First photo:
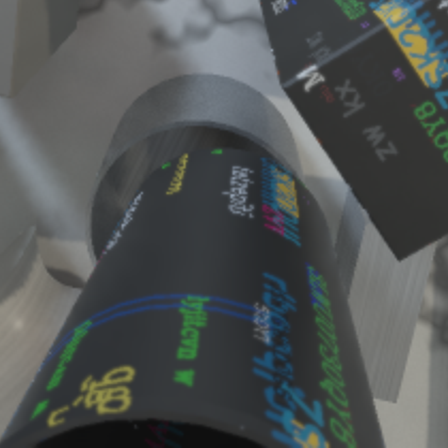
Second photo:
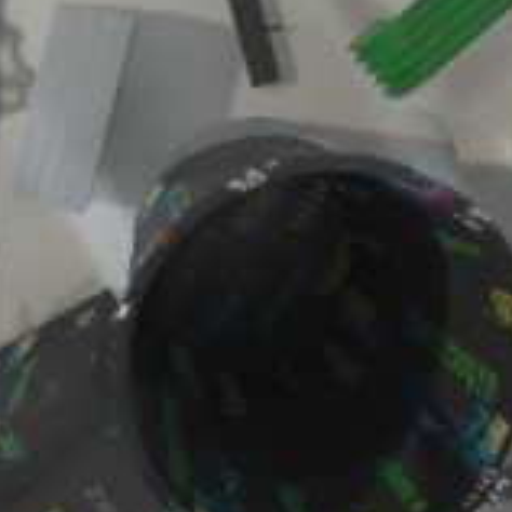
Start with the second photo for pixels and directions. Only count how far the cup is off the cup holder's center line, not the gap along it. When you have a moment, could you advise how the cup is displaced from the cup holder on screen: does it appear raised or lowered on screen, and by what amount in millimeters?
Raised, 1.2 mm
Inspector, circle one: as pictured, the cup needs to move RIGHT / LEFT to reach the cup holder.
Right
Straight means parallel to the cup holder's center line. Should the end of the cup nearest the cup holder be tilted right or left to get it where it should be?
right
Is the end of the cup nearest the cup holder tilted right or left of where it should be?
left
